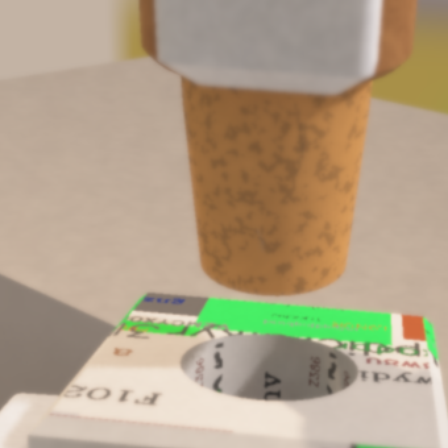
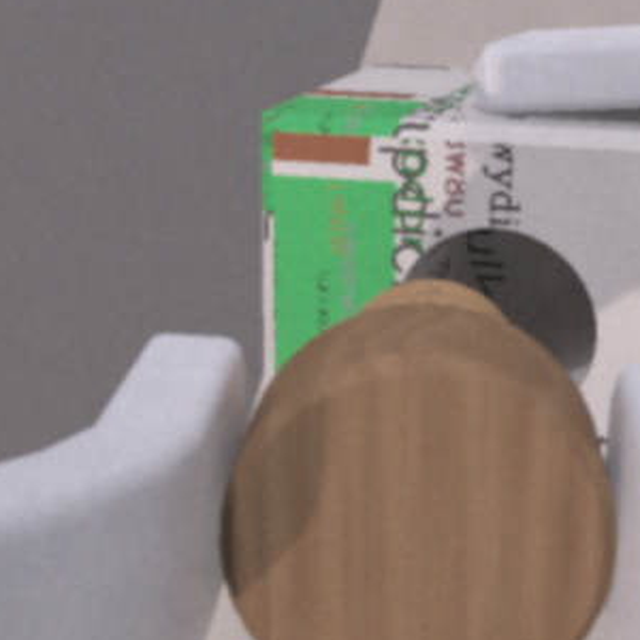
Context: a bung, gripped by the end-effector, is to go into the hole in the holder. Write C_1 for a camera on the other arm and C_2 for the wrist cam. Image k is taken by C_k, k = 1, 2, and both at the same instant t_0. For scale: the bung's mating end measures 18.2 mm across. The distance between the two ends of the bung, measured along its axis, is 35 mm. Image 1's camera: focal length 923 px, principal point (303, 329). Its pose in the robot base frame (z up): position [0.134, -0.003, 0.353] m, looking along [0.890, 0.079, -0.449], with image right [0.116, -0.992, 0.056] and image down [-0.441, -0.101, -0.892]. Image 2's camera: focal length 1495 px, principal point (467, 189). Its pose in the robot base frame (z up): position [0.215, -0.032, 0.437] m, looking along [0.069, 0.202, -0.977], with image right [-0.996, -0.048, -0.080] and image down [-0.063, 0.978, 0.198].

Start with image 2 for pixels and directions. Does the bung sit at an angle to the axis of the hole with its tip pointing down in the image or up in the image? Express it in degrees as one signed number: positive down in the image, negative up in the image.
-1
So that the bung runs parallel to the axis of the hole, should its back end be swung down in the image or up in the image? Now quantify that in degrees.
Up, 1°
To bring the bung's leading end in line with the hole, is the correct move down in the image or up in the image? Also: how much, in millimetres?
Up, 0.5 mm
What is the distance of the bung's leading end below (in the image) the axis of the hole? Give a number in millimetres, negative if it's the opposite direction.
0.5
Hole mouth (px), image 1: (269, 364)
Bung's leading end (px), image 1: (273, 260)
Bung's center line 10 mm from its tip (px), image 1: (275, 172)
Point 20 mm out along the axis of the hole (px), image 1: (280, 179)
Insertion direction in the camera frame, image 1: [-0.07, 0.94, 0.33]
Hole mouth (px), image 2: (494, 328)
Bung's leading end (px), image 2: (429, 366)
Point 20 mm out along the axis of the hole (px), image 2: (447, 399)
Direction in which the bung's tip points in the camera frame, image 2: [0.00, -0.21, 0.98]
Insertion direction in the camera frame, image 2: [0.20, -0.19, 0.96]
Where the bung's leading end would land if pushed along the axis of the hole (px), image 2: (455, 331)
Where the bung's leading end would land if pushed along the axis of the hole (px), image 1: (268, 352)
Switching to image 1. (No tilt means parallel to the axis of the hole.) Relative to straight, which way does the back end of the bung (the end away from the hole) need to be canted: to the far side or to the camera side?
Far side
